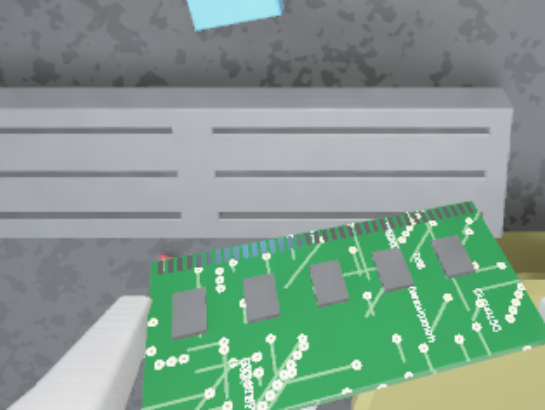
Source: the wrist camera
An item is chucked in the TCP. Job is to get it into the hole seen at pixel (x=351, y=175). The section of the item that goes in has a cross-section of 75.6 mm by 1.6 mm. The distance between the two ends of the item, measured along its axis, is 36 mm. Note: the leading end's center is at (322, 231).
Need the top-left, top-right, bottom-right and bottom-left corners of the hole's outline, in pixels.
(219, 171), (482, 171), (481, 178), (220, 178)
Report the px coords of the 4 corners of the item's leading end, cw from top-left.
(159, 259), (465, 201), (464, 206), (160, 265)
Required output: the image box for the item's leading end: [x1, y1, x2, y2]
[159, 201, 465, 265]
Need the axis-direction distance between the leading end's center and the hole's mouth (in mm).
28 mm
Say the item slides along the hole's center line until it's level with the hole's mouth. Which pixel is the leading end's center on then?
(327, 162)
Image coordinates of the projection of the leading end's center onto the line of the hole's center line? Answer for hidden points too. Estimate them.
(351, 245)
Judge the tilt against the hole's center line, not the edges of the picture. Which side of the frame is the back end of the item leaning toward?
Right
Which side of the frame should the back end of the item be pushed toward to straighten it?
Left
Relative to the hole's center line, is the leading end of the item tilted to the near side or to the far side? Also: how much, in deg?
near side, 8°
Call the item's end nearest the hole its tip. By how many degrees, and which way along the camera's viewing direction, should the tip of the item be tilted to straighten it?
8° away from the camera
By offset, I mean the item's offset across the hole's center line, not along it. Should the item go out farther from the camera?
Yes
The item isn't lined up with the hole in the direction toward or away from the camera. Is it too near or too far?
Too near
